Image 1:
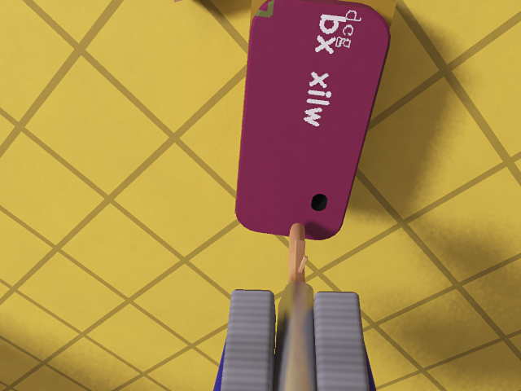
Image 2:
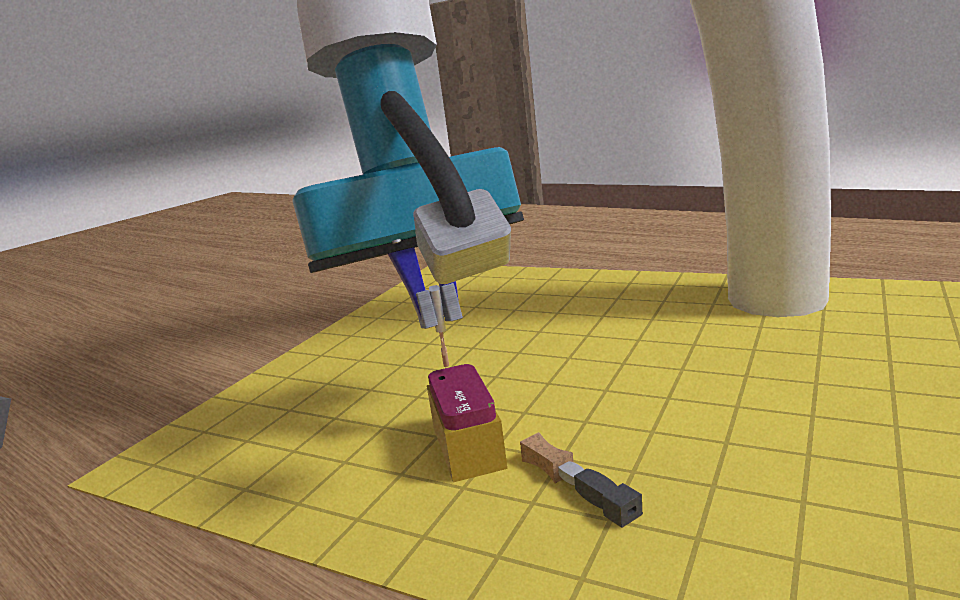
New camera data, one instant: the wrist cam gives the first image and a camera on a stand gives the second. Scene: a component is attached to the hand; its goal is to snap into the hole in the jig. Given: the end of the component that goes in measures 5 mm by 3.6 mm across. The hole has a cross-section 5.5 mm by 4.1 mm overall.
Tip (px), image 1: (297, 230)
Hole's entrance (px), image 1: (319, 202)
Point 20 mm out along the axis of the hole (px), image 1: (322, 251)
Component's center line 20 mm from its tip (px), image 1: (296, 284)
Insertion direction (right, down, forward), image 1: [0.10, -0.53, 0.84]
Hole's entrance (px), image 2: (441, 378)
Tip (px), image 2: (446, 365)
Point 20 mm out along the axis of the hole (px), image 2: (437, 348)
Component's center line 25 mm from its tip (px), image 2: (440, 328)
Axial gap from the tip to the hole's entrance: 4.3 mm
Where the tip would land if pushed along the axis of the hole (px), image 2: (447, 371)
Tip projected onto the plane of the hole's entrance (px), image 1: (297, 220)

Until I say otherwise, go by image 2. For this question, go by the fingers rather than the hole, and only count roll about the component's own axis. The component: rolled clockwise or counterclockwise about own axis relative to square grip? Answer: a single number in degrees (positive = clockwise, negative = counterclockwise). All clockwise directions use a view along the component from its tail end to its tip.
+16.0

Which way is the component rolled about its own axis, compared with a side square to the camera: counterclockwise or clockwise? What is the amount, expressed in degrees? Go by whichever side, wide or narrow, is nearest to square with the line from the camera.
Can't tell exactly from this view: probably between 14.0 degrees clockwise and 44.0 degrees counterclockwise. A closer look or another angle would help.

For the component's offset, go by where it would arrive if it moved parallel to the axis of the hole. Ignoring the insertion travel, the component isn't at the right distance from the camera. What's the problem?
It's too far from the camera.

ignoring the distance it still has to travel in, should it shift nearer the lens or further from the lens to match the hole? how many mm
nearer the lens, 7.4 mm

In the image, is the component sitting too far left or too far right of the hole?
Right

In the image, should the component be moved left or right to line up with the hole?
Left

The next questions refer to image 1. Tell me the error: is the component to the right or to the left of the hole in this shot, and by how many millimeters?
To the left, 5.9 millimeters
